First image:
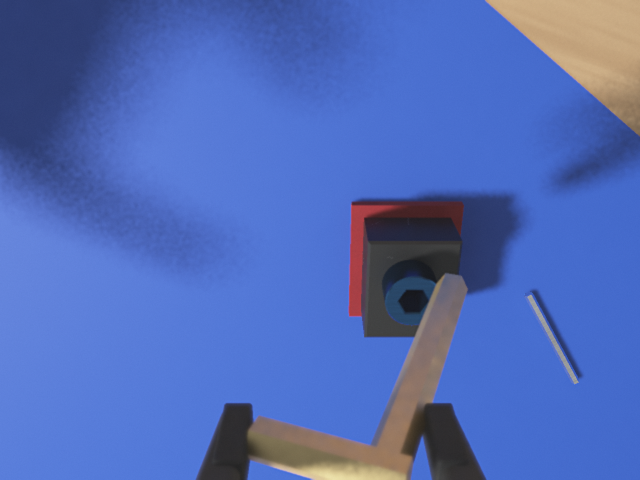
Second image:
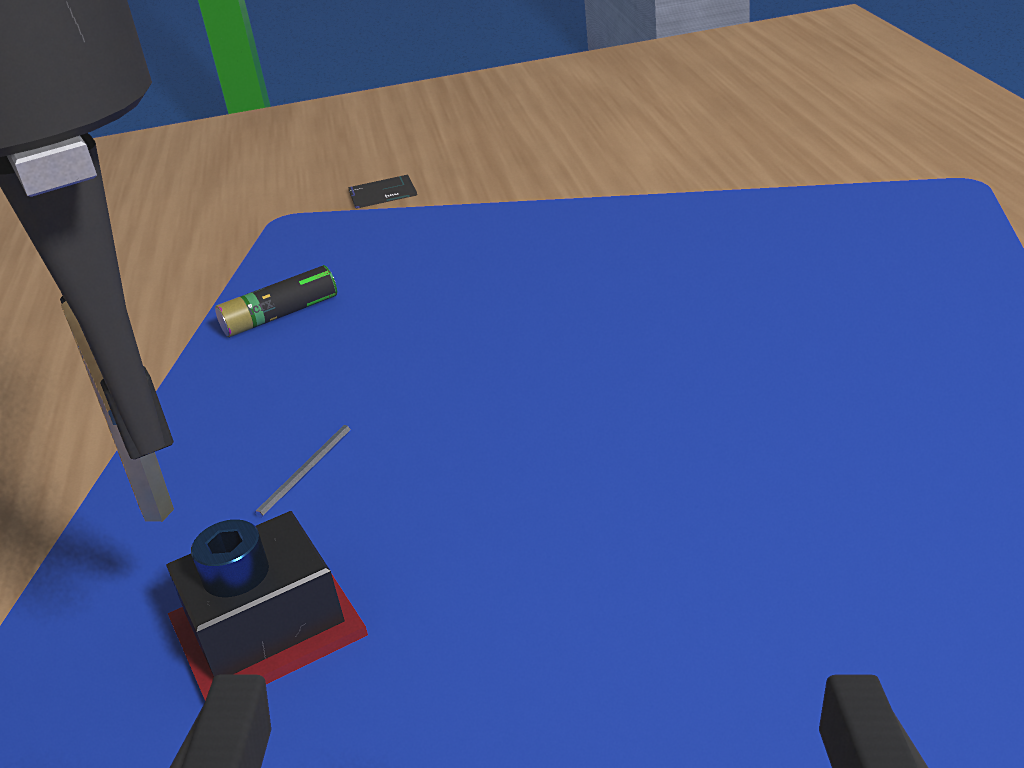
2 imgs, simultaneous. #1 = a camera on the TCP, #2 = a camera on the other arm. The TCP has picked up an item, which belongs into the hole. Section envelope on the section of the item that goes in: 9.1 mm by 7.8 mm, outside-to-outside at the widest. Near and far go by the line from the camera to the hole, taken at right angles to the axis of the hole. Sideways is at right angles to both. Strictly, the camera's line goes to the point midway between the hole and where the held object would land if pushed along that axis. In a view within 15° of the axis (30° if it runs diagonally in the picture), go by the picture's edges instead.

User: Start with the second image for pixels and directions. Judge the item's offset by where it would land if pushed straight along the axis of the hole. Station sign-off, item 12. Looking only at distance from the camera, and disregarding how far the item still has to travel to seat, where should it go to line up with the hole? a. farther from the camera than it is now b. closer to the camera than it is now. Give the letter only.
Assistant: b

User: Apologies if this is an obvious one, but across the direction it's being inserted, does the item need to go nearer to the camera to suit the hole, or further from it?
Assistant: nearer

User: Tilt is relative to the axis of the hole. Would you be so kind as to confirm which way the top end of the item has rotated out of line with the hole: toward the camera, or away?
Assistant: Toward

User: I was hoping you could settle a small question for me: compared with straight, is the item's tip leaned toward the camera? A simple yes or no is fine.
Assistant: No

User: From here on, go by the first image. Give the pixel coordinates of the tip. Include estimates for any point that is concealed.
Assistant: [452, 285]

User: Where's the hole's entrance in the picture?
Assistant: [413, 301]

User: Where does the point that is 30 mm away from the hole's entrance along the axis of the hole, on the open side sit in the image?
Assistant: [429, 358]

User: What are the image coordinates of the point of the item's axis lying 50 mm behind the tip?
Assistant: [415, 388]

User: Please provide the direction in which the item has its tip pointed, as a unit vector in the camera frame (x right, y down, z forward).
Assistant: [0.35, -0.41, 0.84]

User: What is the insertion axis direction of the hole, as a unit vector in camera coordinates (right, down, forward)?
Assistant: [0.00, -0.44, 0.90]

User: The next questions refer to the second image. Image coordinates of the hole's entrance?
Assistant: [224, 541]

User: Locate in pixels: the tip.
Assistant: [157, 509]

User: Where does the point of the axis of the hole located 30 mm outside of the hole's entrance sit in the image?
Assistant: [194, 453]

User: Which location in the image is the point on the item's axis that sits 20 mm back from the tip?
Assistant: [142, 468]

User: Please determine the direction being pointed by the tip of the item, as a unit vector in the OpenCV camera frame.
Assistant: [-0.06, 0.61, 0.79]

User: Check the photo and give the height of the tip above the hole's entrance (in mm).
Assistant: 12 mm

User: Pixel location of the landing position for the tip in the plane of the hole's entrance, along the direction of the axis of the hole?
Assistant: [169, 542]

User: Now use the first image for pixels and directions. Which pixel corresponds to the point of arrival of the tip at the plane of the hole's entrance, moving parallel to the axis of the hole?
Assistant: [444, 266]
